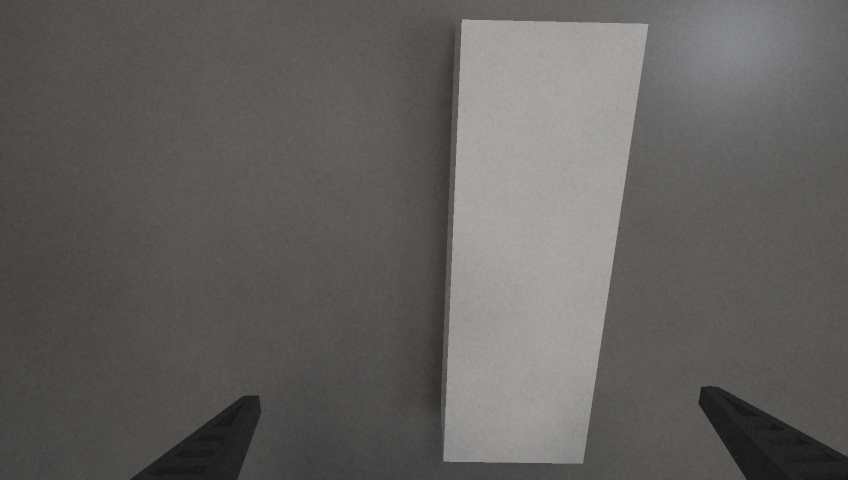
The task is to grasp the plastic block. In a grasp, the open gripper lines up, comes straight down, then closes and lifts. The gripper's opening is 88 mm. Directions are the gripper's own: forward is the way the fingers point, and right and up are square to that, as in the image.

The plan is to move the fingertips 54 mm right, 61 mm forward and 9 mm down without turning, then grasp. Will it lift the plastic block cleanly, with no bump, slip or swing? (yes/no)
no
